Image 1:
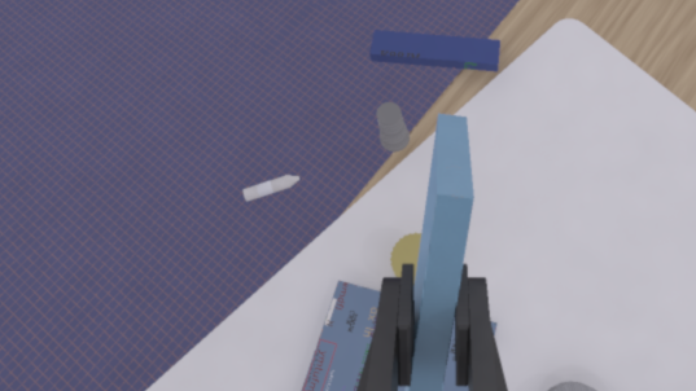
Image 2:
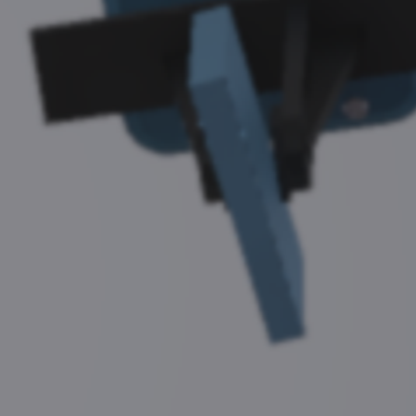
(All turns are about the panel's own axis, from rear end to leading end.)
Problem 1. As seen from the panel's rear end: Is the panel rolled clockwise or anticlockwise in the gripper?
clockwise
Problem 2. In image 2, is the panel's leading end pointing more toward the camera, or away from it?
toward
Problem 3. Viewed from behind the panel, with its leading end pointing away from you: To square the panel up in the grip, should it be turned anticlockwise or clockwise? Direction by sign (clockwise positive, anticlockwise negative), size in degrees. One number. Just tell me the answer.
-7
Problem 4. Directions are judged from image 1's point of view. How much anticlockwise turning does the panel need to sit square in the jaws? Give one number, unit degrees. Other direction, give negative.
+7
